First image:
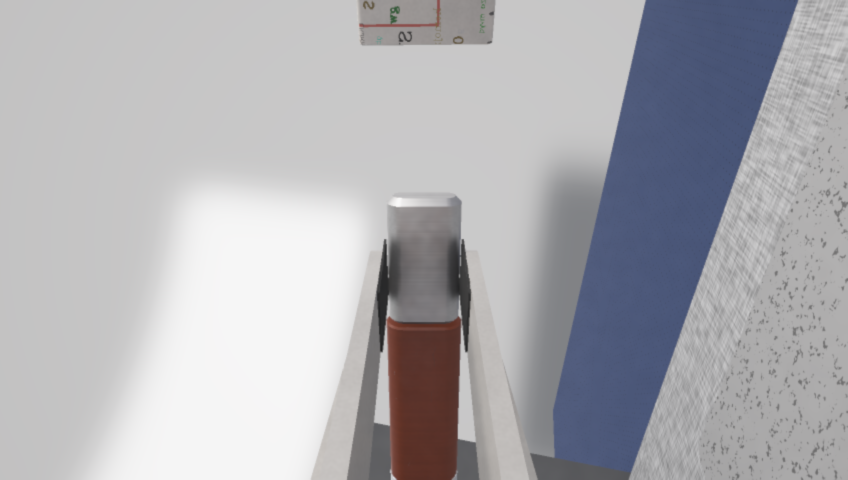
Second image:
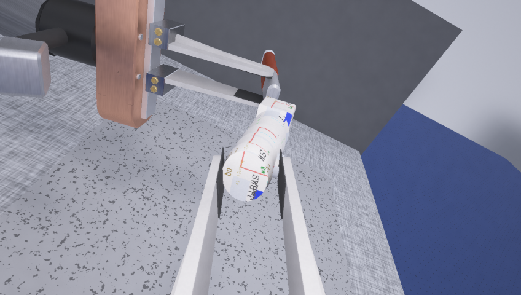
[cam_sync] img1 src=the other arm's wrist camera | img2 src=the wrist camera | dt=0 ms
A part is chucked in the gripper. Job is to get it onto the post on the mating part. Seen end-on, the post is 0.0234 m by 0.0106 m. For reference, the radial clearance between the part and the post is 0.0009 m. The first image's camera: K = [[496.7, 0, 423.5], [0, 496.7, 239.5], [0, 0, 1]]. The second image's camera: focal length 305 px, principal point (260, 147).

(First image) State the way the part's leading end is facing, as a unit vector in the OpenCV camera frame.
[0.00, 0.80, 0.60]
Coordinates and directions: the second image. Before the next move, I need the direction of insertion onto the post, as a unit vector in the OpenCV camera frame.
[-0.01, -0.51, 0.86]
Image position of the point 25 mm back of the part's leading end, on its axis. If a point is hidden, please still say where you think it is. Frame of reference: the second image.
(266, 137)
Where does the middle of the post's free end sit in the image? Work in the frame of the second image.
(272, 98)
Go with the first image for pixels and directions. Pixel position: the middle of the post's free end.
(423, 195)
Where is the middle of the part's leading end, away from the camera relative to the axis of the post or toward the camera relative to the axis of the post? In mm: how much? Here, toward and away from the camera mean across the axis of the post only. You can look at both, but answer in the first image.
0 mm
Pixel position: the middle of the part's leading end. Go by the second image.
(274, 123)
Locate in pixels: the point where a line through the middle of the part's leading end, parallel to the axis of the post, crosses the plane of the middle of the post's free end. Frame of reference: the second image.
(271, 99)
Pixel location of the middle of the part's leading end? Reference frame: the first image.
(425, 34)
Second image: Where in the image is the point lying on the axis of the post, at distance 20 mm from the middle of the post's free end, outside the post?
(273, 108)
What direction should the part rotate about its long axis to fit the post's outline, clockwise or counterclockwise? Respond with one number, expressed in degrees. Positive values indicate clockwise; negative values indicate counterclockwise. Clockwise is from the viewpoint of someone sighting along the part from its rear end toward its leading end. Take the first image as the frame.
2
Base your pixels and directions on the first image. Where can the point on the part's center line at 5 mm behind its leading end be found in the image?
(424, 14)
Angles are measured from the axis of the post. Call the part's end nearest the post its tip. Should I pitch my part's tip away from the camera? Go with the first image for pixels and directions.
No.
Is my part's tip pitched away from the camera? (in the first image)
Yes.
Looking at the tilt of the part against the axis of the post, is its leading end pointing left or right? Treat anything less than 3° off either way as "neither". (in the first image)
neither
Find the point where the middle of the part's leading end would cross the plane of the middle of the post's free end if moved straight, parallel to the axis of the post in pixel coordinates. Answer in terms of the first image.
(424, 195)
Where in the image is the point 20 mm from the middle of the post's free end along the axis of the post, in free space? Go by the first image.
(423, 129)
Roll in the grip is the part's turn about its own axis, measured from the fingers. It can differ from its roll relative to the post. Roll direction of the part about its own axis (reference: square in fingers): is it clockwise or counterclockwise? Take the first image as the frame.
clockwise
